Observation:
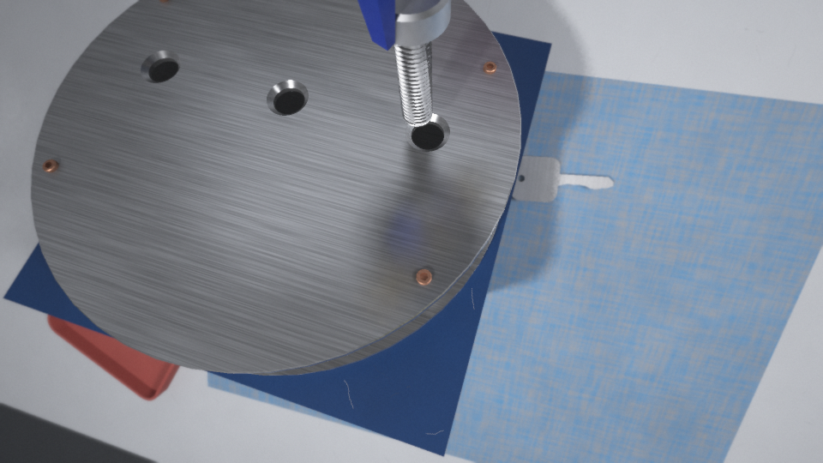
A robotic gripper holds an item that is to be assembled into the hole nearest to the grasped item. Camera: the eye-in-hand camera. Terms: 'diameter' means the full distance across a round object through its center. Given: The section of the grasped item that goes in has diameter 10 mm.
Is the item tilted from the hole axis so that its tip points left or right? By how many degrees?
0°
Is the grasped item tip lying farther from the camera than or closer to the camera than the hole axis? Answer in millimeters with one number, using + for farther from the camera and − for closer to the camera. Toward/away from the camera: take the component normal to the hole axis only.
0
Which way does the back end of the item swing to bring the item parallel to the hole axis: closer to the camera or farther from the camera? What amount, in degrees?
1° closer
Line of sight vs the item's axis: 37°
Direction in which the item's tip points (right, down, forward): [0.05, 0.35, 0.93]
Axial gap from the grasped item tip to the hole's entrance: 9 mm
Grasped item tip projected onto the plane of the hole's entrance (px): (418, 131)
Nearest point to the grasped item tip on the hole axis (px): (427, 115)
